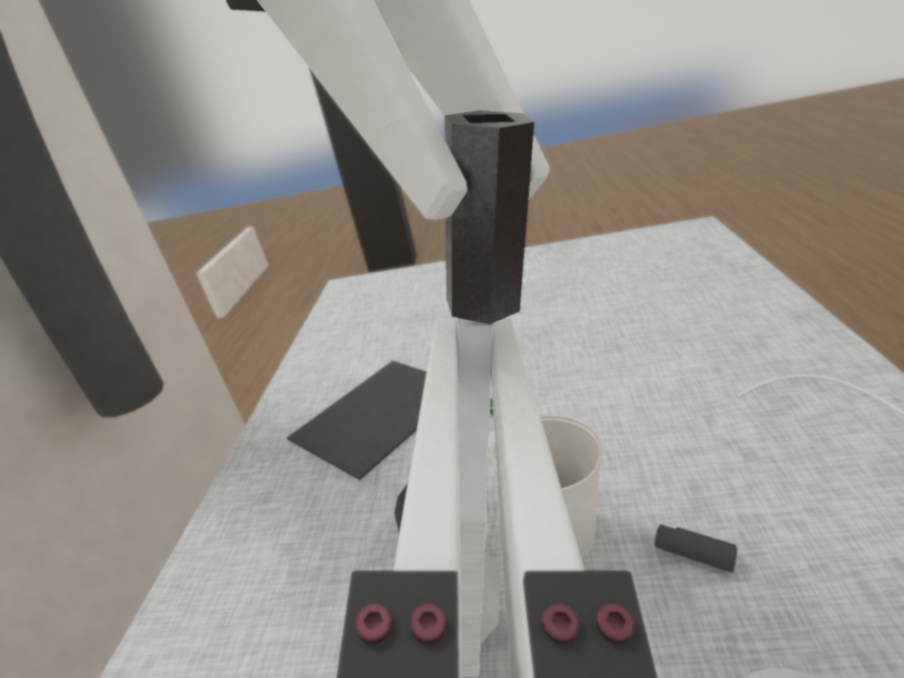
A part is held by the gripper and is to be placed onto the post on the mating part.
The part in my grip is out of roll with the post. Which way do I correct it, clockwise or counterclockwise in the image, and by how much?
Clockwise, by 8.6°.
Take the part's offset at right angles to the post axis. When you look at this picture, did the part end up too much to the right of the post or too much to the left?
right
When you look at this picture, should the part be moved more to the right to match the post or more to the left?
left
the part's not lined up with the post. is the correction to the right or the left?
to the left
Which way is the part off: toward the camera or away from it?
Toward the camera, 4.0 mm.
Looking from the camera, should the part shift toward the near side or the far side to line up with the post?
Far side
